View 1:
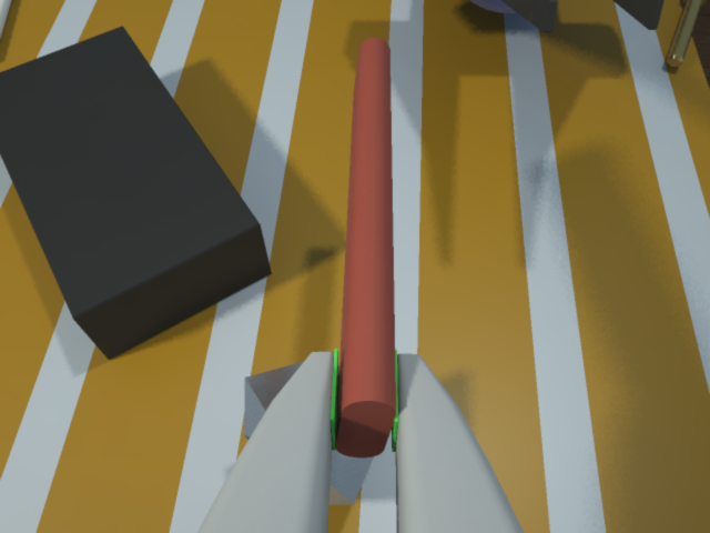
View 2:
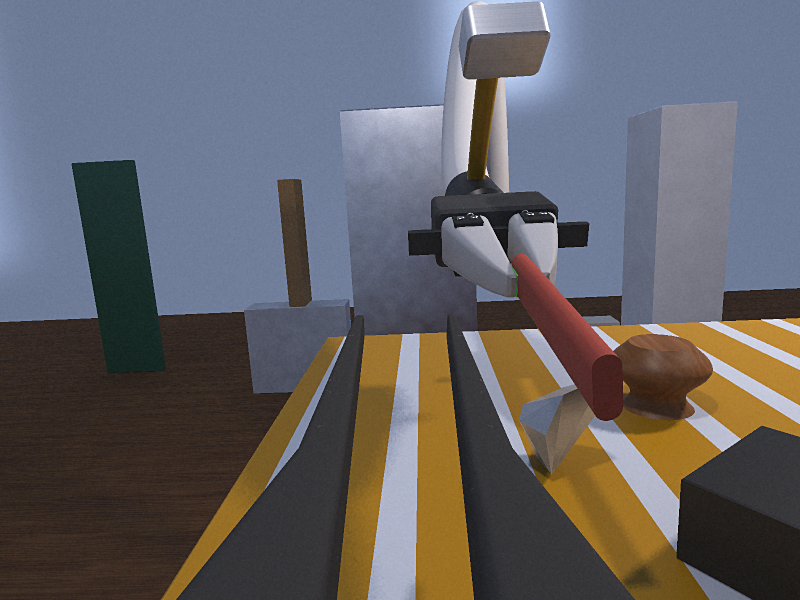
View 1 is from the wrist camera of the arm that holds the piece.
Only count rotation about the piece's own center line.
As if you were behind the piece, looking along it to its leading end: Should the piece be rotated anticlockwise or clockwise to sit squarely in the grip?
Anticlockwise
